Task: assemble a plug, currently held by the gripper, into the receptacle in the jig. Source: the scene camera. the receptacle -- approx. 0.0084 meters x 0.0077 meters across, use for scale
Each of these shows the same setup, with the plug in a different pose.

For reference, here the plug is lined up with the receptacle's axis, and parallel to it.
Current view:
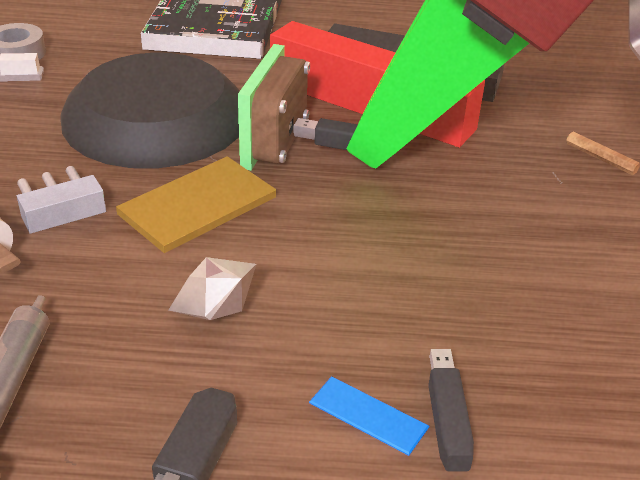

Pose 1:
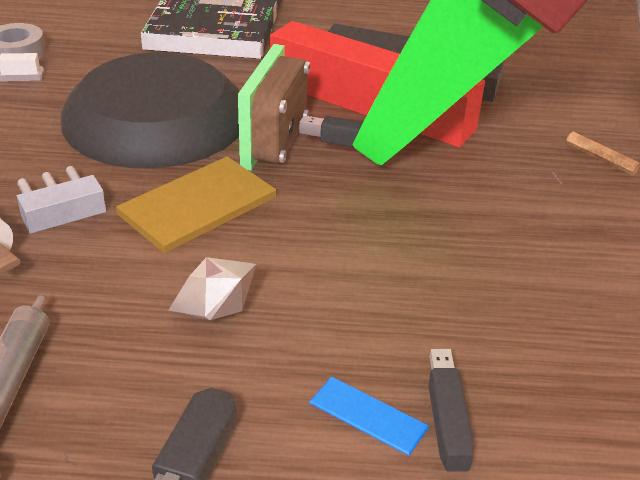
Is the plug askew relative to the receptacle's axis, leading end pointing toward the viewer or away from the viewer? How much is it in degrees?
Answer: 0°
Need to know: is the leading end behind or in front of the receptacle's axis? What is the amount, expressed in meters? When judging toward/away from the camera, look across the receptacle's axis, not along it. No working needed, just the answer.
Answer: In front, 0.0015 m
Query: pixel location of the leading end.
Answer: [301, 124]
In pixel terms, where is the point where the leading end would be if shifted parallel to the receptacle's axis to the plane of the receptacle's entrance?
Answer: [291, 123]
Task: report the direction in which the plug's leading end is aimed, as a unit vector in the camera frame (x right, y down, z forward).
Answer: [-0.97, -0.19, 0.18]

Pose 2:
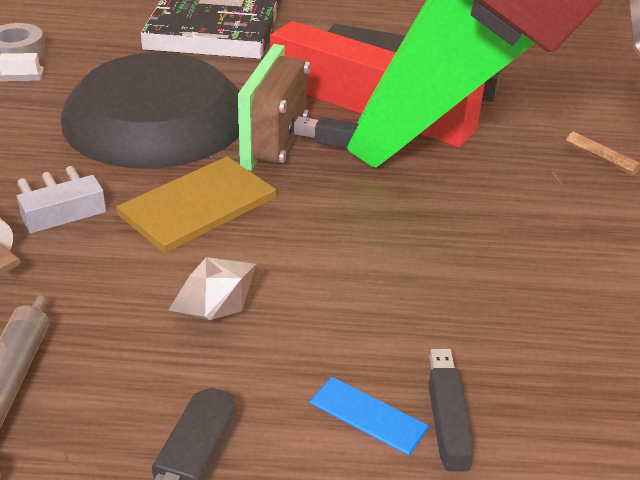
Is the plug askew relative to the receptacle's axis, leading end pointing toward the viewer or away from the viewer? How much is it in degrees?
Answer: 0°
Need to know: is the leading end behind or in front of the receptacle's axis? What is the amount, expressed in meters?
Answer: Behind, 0.0017 m
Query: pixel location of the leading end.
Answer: [295, 125]
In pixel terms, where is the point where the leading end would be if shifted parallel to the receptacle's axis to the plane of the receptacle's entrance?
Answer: [292, 125]
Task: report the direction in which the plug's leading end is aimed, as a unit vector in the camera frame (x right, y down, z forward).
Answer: [-0.96, -0.20, 0.19]

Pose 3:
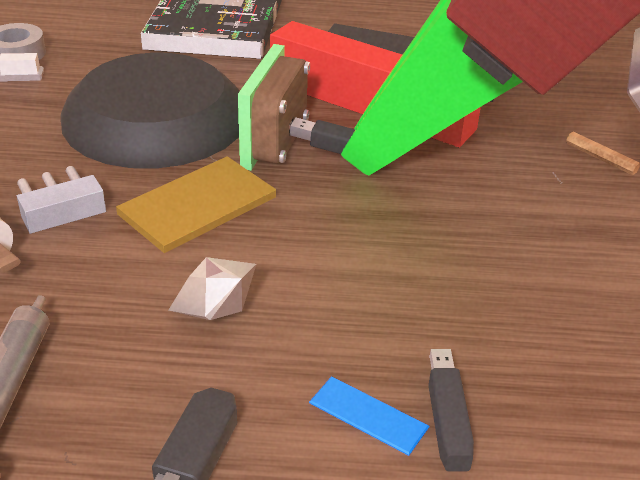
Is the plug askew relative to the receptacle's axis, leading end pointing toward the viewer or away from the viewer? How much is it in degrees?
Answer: Toward, 1°
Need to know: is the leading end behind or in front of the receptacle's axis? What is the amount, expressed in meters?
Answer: 0.0000 m
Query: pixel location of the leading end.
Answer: [292, 126]
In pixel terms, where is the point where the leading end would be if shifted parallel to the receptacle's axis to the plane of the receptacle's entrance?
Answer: [291, 126]
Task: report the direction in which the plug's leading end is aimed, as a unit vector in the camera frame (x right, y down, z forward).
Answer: [-0.95, -0.27, 0.16]

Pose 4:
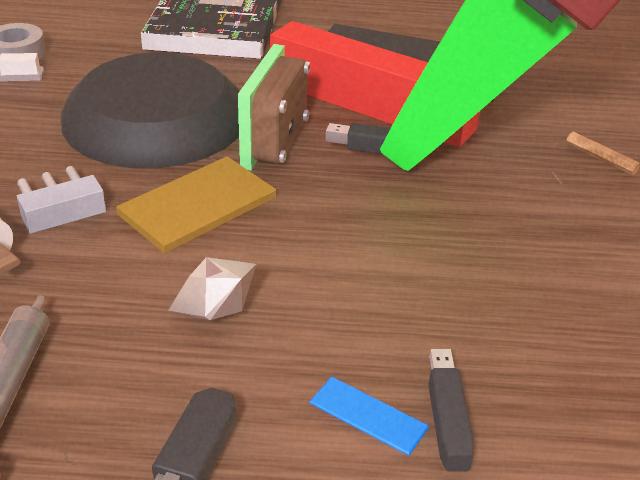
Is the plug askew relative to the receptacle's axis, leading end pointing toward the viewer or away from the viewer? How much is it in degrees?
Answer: Toward, 2°
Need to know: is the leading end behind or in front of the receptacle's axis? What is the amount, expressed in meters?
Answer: Behind, 0.0016 m
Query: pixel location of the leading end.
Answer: [327, 132]
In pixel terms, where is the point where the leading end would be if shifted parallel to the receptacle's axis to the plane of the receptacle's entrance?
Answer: [292, 126]
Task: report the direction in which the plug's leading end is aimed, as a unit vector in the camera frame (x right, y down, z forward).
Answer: [-0.98, -0.16, 0.16]
